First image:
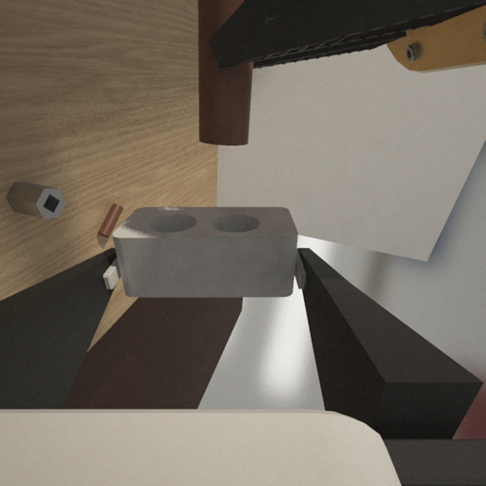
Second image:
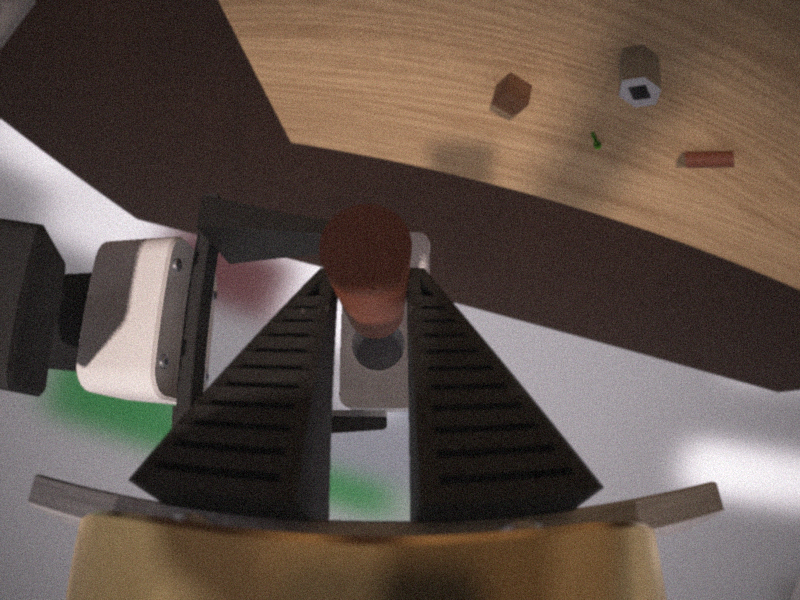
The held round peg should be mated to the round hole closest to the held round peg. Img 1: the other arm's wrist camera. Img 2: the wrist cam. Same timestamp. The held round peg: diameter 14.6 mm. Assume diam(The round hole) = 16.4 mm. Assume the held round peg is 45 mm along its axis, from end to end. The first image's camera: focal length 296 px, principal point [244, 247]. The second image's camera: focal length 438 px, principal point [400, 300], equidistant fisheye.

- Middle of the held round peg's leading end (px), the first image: [223, 141]
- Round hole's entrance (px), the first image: [236, 222]
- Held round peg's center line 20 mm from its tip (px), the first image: [225, 63]
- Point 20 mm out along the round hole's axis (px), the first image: [235, 162]
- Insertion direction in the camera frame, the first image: [0.00, 0.89, 0.45]
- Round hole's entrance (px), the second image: [378, 344]
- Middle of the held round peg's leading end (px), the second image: [375, 310]
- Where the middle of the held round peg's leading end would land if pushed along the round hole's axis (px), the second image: [378, 333]
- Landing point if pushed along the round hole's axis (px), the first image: [226, 222]
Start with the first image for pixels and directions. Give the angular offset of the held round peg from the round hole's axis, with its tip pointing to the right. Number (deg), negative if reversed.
-3
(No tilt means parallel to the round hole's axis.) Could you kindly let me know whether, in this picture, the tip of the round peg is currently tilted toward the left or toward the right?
The tip is tilted toward the left.
